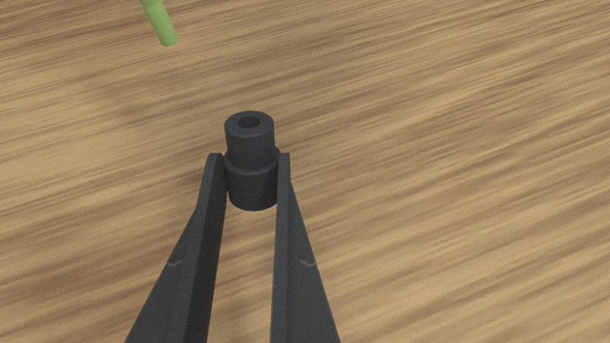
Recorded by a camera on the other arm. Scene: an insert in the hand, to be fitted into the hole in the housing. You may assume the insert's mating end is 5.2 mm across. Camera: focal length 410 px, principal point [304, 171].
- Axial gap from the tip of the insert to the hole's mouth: 12.7 mm
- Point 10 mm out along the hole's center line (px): [245, 86]
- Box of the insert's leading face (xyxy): [160, 35, 178, 46]
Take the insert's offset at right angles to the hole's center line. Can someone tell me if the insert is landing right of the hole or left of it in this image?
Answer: It's landing left of it.
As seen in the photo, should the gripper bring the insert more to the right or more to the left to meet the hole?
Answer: It should bring it more to the right.
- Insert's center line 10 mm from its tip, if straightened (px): [161, 3]
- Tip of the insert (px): [169, 40]
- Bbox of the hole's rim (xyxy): [237, 116, 260, 128]
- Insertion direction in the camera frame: [0.00, 0.79, 0.62]
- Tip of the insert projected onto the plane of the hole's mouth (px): [178, 82]
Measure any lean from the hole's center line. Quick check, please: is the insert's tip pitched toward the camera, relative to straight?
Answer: No
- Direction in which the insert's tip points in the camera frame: [0.14, 0.60, 0.79]
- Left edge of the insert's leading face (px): [160, 43]
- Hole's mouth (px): [248, 122]
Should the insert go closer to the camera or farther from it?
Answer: Closer
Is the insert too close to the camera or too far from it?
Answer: Too far
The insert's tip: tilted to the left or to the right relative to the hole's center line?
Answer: Right
